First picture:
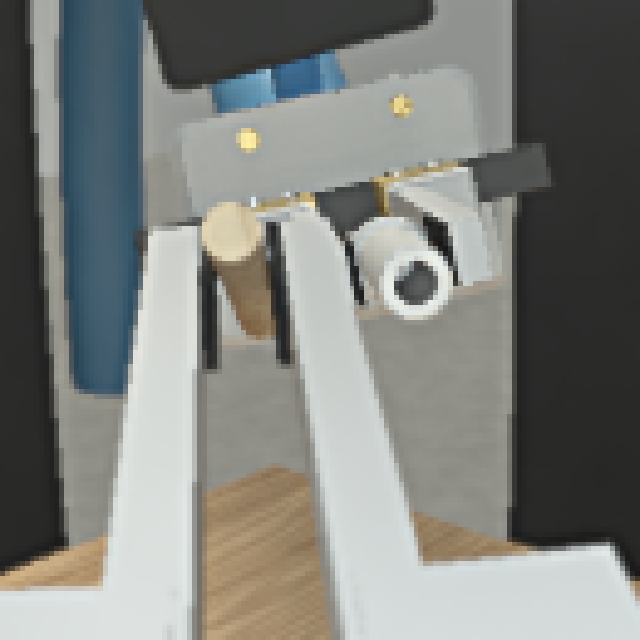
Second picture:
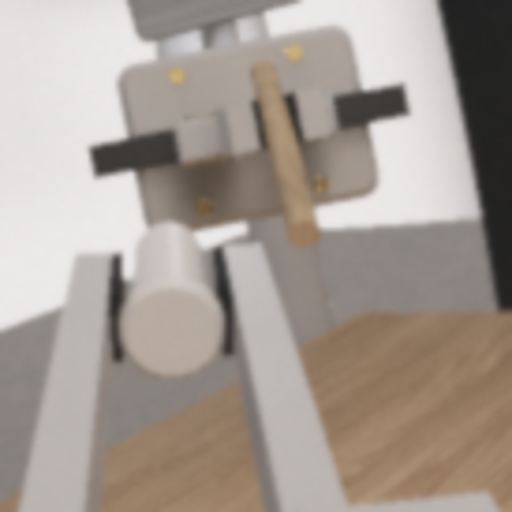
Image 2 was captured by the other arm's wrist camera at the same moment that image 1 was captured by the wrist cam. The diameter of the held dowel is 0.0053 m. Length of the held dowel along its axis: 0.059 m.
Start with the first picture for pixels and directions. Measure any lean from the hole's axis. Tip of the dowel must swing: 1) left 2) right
1
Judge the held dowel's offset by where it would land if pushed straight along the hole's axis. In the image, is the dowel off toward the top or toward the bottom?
Bottom
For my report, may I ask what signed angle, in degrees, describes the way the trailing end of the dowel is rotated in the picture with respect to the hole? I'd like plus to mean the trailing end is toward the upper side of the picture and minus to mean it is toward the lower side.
+17°
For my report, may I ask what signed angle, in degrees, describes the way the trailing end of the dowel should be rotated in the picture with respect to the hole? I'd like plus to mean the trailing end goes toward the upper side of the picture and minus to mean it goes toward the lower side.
-17°
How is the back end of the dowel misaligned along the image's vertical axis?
Tilted up
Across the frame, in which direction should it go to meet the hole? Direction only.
right
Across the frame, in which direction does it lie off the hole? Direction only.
left
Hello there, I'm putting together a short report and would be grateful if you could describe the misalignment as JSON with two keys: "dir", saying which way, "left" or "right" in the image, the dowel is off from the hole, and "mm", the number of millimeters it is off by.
{"dir": "left", "mm": 21.0}
